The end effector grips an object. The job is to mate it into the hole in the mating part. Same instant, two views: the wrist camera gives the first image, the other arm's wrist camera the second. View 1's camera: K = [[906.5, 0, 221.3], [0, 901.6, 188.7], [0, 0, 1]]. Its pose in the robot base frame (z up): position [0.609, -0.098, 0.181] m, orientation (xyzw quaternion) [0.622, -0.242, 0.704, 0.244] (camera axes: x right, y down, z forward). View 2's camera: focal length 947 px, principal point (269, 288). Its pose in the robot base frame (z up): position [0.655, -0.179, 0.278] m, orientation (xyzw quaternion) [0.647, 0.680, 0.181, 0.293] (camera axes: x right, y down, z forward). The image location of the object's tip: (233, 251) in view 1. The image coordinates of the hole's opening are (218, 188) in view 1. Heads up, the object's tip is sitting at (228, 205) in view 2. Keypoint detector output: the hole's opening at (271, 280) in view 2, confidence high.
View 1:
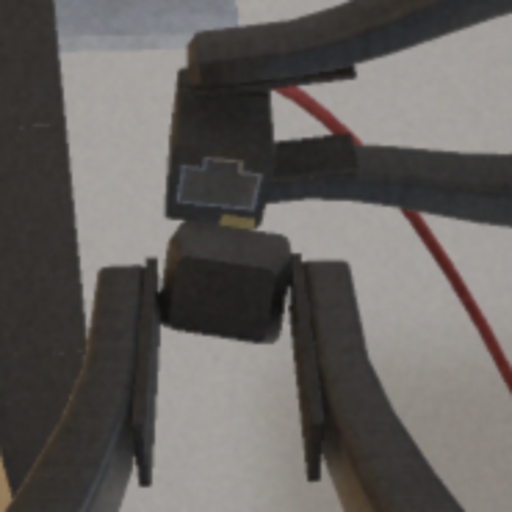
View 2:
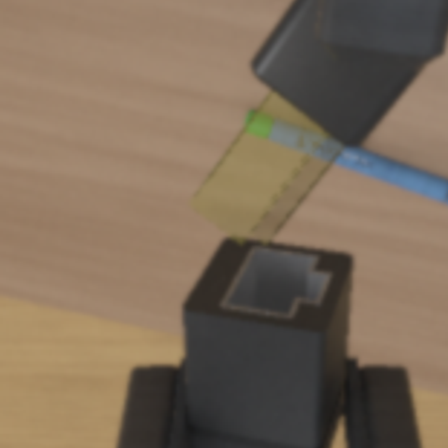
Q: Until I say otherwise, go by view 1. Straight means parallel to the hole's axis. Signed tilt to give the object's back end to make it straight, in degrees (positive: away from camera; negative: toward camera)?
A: +33.9°
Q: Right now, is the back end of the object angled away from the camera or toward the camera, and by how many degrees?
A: Toward the camera, 33.9 degrees
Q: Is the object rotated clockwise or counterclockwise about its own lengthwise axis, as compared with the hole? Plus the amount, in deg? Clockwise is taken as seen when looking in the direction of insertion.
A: counterclockwise, 0.6°
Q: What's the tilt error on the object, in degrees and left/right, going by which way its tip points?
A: 3.1° right
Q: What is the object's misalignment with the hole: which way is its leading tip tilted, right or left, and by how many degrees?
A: Right, 3.1 degrees
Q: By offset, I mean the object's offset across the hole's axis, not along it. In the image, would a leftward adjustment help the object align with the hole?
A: Yes
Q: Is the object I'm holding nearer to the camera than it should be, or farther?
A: It's farther than it should be.
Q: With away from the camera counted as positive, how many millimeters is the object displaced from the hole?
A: 4 mm
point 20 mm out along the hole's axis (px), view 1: (218, 276)
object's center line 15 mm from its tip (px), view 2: (314, 92)
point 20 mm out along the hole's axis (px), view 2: (273, 111)
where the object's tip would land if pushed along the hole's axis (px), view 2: (230, 289)
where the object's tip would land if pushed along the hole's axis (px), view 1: (233, 207)
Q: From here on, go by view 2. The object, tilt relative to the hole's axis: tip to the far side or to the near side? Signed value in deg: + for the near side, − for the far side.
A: -1.3
